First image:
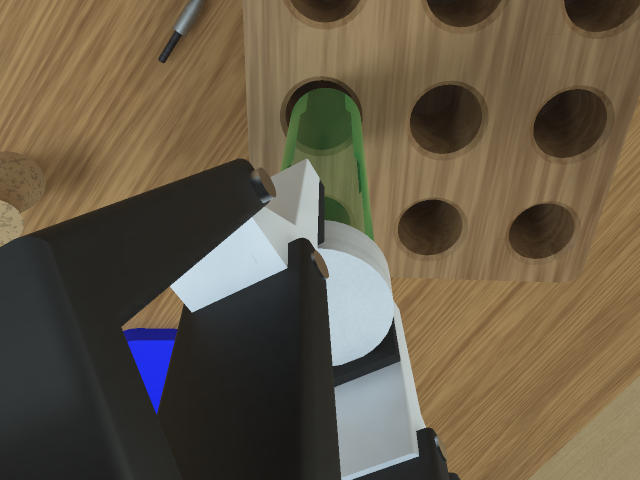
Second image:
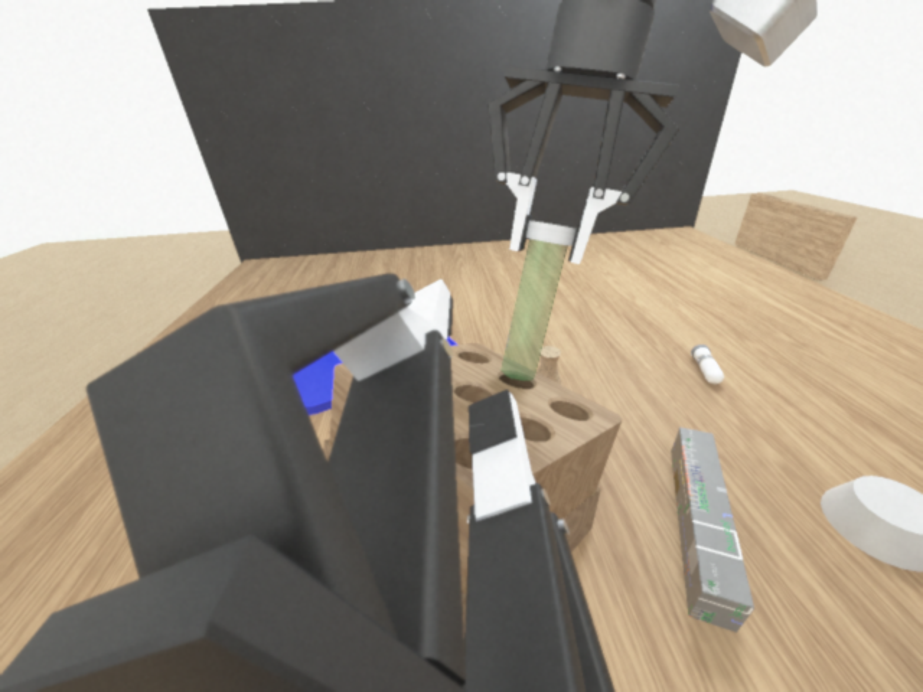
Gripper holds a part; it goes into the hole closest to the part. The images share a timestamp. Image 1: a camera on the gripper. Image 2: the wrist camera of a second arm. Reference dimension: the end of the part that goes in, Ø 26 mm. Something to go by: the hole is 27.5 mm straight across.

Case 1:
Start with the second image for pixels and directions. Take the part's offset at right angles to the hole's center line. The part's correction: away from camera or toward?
Away from the camera.
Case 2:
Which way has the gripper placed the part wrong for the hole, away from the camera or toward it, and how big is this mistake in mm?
Toward the camera, 1.7 mm.
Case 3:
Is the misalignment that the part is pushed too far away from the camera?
No
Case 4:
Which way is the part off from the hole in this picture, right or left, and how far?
Left, 0.6 mm
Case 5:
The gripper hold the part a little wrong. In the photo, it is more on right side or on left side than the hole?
Left side
